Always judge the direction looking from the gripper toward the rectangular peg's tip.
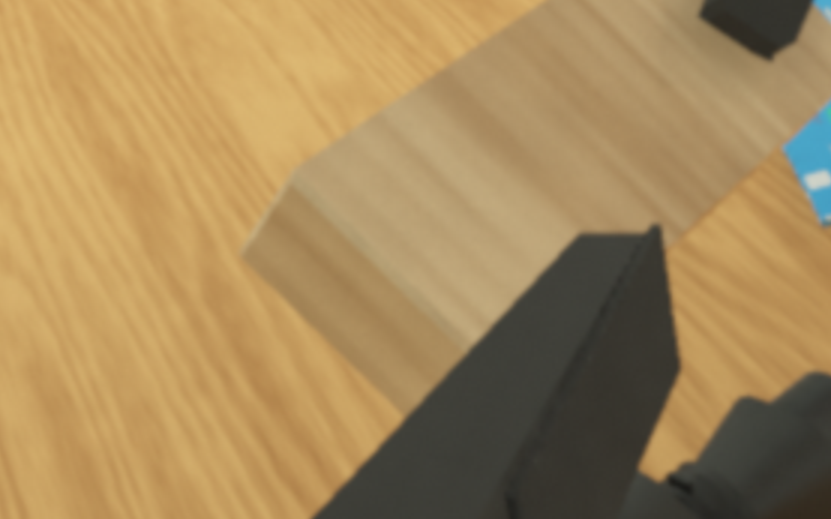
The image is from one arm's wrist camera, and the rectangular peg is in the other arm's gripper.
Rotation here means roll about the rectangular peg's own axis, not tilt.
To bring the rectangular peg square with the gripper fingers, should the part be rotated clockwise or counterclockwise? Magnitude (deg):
Counterclockwise, 11°
